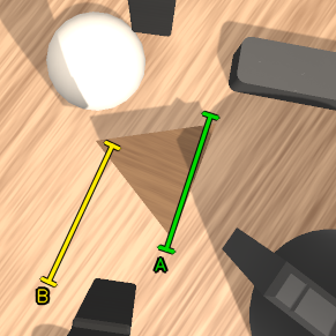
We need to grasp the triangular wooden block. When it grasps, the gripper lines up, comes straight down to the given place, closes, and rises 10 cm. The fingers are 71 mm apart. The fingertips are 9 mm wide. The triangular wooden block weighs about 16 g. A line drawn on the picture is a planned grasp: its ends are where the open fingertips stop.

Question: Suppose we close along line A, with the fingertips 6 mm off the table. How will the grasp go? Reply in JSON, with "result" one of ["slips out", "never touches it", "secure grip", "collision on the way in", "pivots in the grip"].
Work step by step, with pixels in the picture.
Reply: Open fingertips: (166, 249) and (210, 115)
Way in: clear.
The fingers overlap it by 12 mm from their tips.
Width at the pads: 57 mm
Once gripped, the pads press on it head-on.
Weight: about 16 g
Center of mass: (160, 167), 16 mm horizontally from the middle of where it's gripped
The pads can hold that.
Answer: {"result": "secure grip"}
